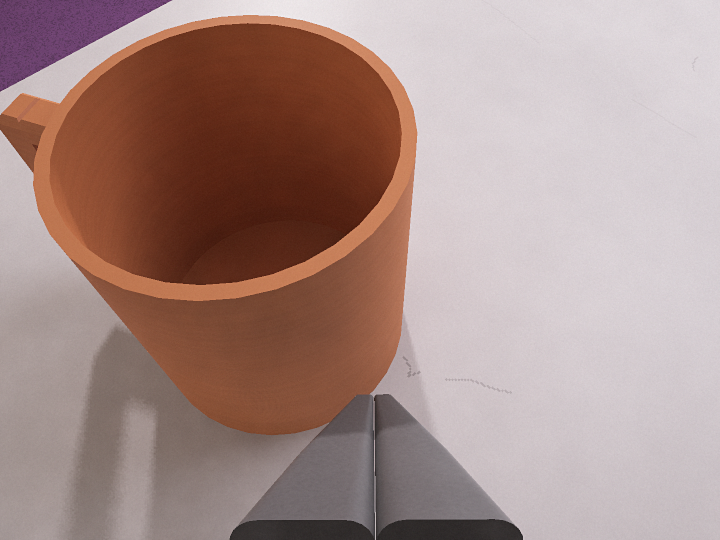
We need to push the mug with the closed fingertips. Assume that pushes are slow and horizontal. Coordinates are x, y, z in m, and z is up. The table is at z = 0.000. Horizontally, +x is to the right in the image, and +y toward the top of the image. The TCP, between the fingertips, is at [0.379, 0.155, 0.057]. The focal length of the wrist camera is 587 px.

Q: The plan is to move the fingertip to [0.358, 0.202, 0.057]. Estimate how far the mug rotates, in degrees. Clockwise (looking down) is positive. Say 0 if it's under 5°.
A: -10
